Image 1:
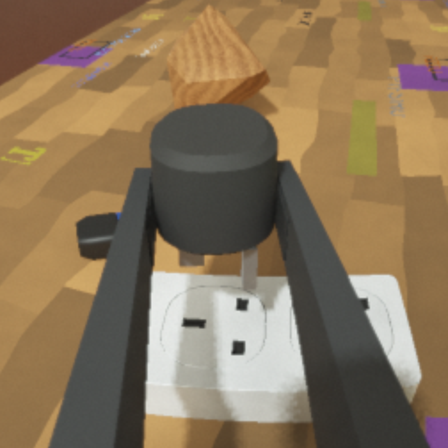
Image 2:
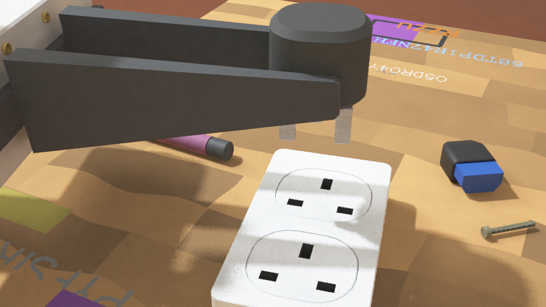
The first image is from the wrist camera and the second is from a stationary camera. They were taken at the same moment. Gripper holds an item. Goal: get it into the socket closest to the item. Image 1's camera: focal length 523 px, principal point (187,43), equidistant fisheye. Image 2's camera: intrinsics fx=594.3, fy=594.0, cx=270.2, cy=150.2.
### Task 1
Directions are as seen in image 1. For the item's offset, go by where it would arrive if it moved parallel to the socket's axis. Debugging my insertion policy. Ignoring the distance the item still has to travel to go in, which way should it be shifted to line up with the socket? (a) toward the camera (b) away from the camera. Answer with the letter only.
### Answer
b
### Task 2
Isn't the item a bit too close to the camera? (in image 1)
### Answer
Yes
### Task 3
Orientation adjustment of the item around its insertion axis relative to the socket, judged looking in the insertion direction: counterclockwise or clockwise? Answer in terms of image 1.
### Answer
clockwise
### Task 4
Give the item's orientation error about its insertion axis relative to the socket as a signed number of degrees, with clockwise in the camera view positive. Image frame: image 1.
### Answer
-8°
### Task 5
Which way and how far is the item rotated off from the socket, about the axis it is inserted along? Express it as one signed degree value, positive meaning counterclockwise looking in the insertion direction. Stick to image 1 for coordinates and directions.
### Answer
+8°
